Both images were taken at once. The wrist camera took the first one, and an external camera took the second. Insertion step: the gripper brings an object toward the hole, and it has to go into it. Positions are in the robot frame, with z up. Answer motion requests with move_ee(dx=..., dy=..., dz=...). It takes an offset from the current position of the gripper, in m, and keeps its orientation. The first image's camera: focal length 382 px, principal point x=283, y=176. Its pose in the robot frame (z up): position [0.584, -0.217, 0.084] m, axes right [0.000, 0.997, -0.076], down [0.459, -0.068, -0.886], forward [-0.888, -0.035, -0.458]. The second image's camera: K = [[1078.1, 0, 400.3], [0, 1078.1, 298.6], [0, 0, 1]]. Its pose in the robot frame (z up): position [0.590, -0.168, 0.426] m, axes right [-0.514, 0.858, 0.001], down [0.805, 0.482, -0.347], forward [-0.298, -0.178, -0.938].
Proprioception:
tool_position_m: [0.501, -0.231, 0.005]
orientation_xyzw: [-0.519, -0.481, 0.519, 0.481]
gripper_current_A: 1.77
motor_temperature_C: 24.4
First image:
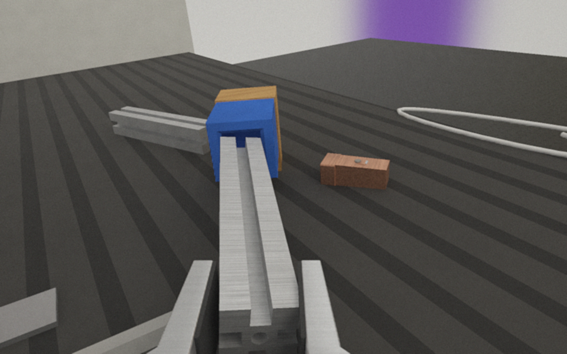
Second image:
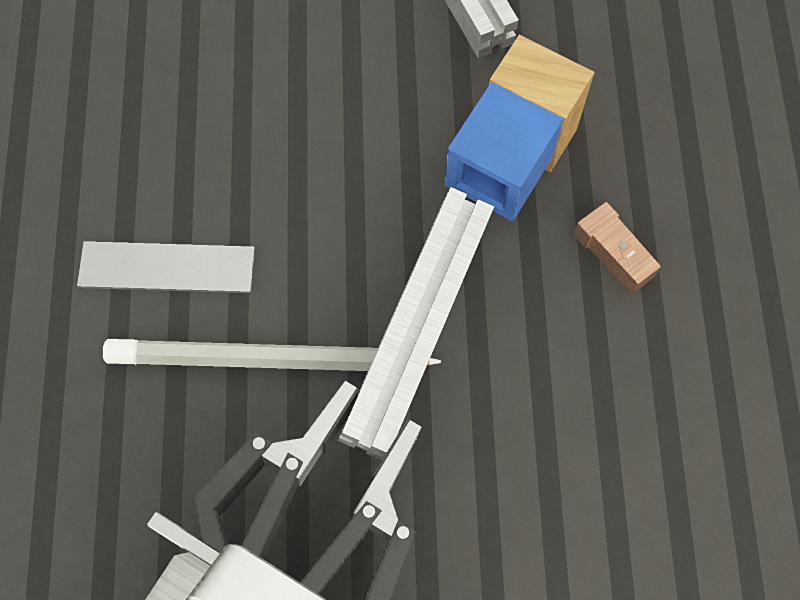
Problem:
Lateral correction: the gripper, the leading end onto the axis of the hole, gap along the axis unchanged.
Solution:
move_ee(dx=0.000, dy=0.000, dz=-0.003)
